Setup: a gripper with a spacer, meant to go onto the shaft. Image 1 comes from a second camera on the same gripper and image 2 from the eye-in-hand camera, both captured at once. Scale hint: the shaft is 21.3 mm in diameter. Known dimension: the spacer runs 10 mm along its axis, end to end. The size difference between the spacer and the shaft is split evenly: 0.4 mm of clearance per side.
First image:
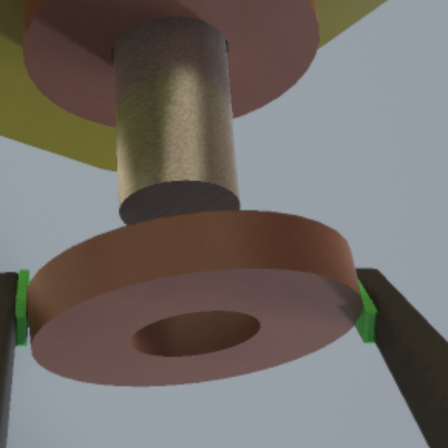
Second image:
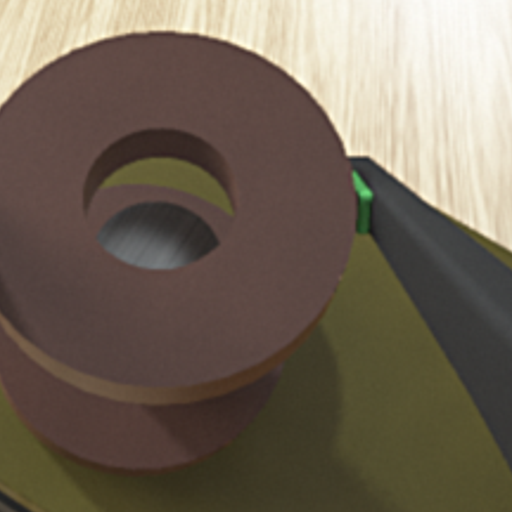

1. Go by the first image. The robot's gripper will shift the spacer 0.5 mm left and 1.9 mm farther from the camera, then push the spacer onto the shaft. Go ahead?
Not yet. That move goes the wrong way. Swing the spacer's back end 5 deg left and 3 deg closer to the camera, pivoting on its leading end. Move the spacer 0.5 mm left and 1.9 mm closer to the camera. Then slide it straight on.
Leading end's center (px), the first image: (186, 281)
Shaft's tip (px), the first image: (179, 210)
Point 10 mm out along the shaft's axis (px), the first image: (182, 261)
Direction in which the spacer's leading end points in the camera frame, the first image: [-0.09, -0.90, 0.43]
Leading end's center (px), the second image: (160, 223)
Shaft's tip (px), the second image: (157, 263)
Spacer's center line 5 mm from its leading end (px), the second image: (160, 210)
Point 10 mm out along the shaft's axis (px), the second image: (163, 241)
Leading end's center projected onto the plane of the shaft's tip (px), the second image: (152, 252)
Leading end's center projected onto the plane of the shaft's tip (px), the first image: (182, 214)

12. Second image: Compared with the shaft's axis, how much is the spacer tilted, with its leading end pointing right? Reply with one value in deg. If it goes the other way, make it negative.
6

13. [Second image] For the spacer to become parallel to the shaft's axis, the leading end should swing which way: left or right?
Left
